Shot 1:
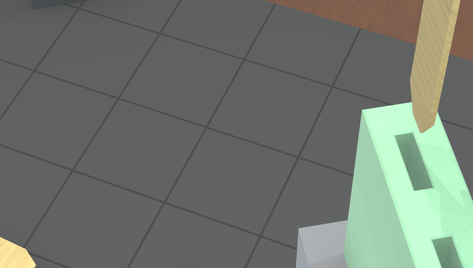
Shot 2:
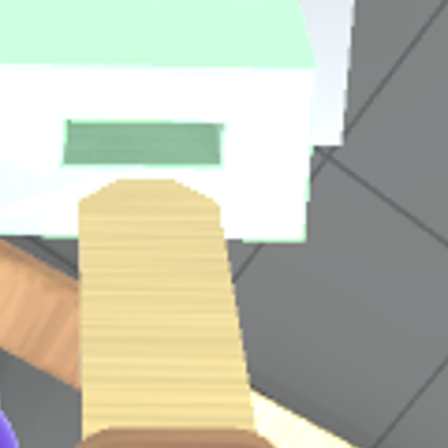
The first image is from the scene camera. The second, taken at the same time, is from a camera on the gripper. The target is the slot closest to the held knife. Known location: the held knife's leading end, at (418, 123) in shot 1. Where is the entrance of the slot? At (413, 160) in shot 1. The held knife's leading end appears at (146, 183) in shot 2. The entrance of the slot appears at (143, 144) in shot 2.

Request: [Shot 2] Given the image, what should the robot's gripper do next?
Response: It's lined up and straight, so guide it straight in.
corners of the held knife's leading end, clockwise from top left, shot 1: (412, 113), (415, 113), (423, 132), (420, 133)
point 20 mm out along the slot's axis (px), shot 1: (423, 111)
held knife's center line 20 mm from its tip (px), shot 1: (428, 68)
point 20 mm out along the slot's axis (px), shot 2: (146, 204)
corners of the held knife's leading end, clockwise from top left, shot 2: (117, 178), (175, 179), (174, 187), (117, 186)
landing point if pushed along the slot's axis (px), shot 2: (143, 137)
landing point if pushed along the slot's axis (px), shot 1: (410, 160)
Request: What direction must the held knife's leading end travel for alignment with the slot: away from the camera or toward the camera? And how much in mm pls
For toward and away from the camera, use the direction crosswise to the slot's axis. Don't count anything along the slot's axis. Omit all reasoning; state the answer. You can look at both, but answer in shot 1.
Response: 0.4 mm away
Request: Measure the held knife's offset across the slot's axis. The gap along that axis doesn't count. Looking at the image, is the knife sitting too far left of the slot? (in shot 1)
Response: Yes
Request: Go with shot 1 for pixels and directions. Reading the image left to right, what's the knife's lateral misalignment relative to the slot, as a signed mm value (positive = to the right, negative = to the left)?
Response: -0.8 mm
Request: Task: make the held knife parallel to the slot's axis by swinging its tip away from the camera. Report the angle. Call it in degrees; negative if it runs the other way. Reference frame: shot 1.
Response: +0.6
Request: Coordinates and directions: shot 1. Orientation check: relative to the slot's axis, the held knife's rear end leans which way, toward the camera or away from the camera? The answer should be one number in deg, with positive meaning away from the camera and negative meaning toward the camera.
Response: +0.6
